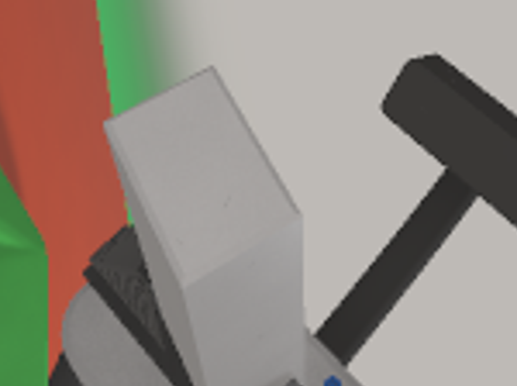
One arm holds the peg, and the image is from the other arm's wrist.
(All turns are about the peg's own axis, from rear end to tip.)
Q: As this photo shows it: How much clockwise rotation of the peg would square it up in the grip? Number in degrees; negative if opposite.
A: -15
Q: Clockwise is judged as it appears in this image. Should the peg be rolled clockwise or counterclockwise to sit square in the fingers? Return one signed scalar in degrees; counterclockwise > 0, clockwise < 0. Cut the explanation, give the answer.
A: 15
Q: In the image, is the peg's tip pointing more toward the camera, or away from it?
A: toward
